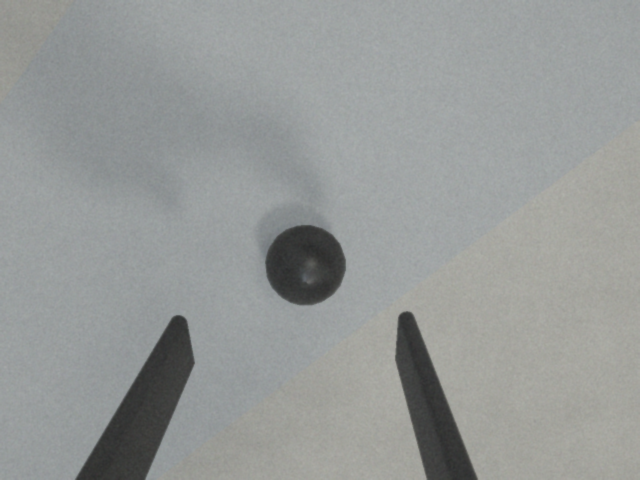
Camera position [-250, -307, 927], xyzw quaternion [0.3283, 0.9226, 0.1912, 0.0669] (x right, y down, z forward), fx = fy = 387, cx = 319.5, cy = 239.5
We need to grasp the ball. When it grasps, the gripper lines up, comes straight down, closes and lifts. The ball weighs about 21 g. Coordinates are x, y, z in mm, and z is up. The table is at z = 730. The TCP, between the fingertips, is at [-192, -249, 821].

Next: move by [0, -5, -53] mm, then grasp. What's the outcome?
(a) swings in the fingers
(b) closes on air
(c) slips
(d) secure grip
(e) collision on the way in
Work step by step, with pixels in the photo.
Open fingertips: [218, 259] and [367, 257]
Their height above the table: 38 mm
Way in: clear.
The fingers overlap it by 3 mm from their tips.
They meet a corner or a slope.
That's too steep for friction to hold.
Answer: c
